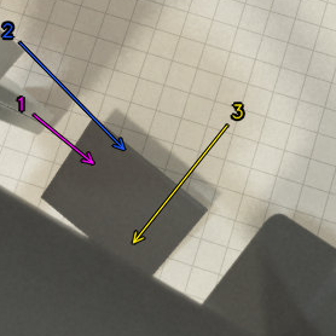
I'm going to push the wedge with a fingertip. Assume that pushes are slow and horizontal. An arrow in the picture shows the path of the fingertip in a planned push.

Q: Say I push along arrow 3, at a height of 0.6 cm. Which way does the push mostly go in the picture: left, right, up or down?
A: down

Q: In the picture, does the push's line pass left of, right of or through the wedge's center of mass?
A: Right of it

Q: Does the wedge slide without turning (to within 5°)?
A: No.
